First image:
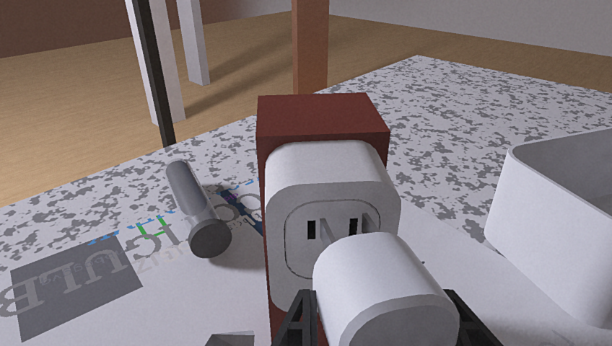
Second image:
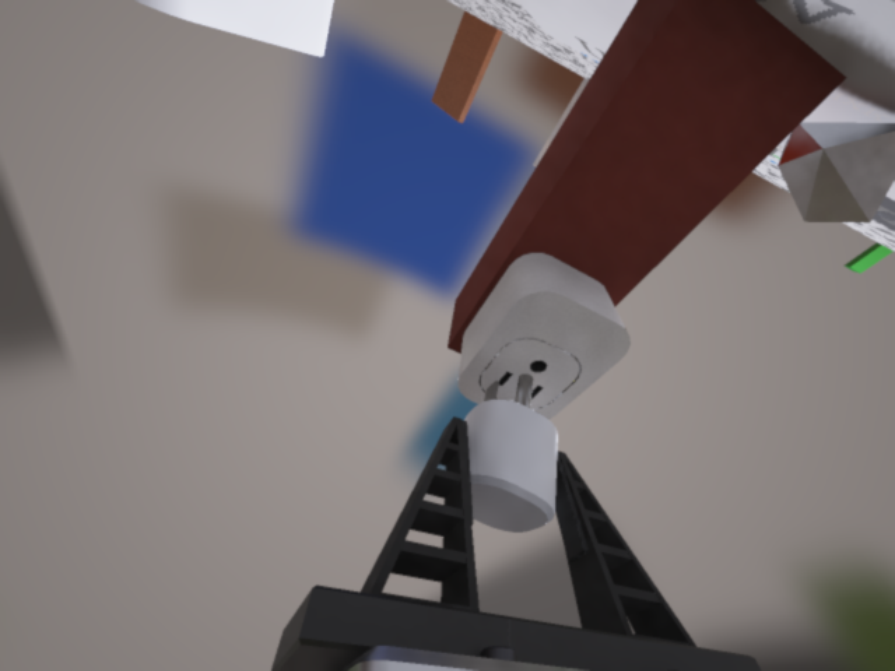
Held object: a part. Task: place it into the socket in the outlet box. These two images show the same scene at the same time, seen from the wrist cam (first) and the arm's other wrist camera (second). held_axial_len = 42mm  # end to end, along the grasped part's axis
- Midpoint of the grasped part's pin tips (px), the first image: [342, 238]
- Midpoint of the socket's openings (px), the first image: [331, 241]
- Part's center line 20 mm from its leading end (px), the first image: [365, 282]
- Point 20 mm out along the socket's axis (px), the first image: [342, 291]
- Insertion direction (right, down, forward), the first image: [-0.08, -0.51, 0.85]
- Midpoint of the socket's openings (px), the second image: [528, 377]
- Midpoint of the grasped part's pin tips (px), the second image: [516, 386]
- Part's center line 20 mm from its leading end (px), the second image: [508, 435]
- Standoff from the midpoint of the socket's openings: 3 mm
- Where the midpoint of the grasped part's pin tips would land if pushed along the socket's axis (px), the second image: [515, 380]
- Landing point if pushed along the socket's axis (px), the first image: [341, 232]

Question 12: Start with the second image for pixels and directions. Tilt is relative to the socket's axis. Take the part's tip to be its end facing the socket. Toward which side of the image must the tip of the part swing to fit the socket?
Left

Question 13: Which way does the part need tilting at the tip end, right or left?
Left

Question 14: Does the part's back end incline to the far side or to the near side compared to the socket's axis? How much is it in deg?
Far side, 1°

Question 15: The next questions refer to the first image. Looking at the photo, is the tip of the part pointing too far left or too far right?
It's pointing too far left.
